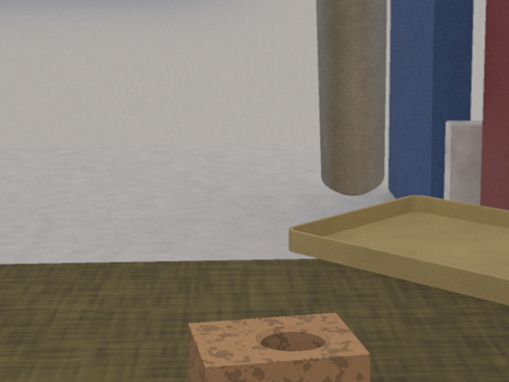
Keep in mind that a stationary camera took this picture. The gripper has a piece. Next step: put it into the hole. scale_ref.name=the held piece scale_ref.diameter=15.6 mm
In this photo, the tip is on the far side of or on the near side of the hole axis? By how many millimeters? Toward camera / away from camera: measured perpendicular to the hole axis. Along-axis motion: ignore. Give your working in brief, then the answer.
Tip at (352, 181), hole at (292, 337)
Gap along the axis ≈ 43.2 mm
Pushed straight in, it lands at (351, 347)
Its miss has a component of 8.6 px to the near side
Scale that way ≈ 1.35 px/mm
Offset = 8.6 / 1.35 = 6.4 mm
=> 6.4 mm to the near side
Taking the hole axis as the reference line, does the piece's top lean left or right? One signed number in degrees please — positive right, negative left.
-1
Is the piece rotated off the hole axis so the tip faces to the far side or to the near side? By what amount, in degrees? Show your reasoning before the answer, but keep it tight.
If it were straight, the piece would be seen about 79° from end-on
It's seen about 52° from end-on
Its top leans 79 - 52 = 27° to the near side, so its tip points to the far side
=> 27° to the far side
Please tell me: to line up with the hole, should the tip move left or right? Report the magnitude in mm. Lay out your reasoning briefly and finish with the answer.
Tip at (352, 181), hole at (292, 337)
Gap along the axis ≈ 43.2 mm
Pushed straight in, it lands at (351, 347)
Its miss has a component of 58.7 px right
Scale that way ≈ 3.87 px/mm
Offset = 58.7 / 3.87 = 15.2 mm
=> 15.2 mm left
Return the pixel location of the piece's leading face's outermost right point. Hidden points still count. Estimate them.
(376, 180)
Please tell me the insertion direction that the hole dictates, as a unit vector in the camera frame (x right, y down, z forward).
[0.01, 0.99, 0.17]
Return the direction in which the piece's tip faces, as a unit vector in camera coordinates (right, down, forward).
[0.06, 0.81, 0.59]
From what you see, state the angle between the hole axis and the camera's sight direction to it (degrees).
70
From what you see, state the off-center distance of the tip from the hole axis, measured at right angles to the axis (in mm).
16.4
